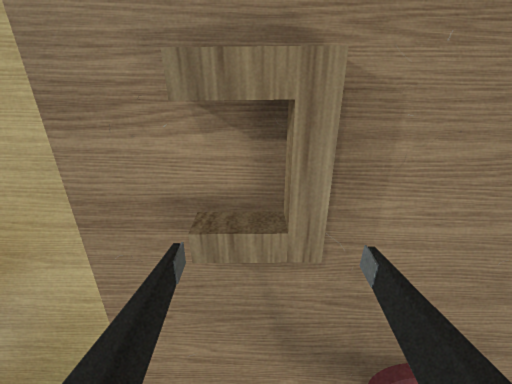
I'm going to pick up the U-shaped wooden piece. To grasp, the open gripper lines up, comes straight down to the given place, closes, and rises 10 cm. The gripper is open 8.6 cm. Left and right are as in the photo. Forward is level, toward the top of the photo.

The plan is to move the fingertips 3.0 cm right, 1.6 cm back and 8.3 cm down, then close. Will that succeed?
Yes.

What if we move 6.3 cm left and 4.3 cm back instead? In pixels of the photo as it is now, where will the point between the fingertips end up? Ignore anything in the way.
(158, 315)

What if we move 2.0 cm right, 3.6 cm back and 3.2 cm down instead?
(299, 266)
